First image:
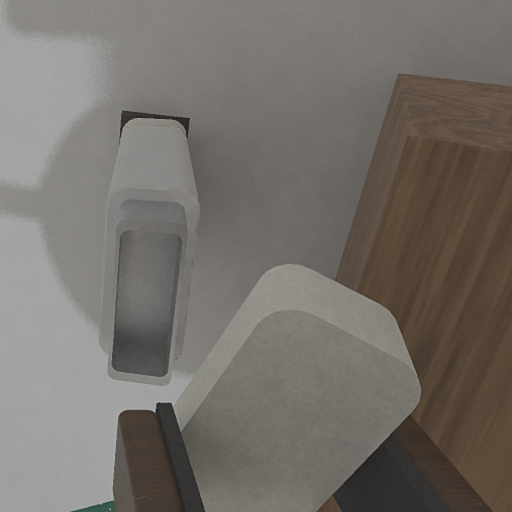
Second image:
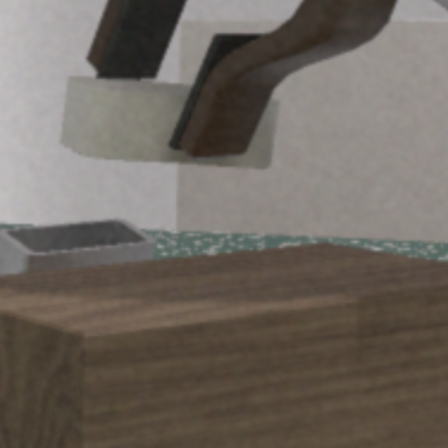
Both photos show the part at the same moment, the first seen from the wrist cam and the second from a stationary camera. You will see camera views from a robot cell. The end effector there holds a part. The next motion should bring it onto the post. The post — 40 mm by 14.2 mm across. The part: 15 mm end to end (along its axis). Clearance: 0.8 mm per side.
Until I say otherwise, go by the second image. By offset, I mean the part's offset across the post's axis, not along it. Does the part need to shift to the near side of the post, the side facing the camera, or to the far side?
far

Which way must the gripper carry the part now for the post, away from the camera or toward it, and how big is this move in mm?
Away from the camera, 11.3 mm.

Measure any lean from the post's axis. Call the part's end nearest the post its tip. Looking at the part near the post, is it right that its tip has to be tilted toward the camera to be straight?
No

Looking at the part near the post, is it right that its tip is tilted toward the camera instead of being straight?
Yes

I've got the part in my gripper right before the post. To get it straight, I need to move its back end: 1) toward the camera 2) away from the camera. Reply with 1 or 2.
1

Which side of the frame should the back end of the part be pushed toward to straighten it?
Right

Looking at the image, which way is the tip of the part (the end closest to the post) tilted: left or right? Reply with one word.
right

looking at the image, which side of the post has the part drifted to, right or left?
right

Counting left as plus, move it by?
15.0 mm

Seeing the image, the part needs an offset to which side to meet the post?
The left
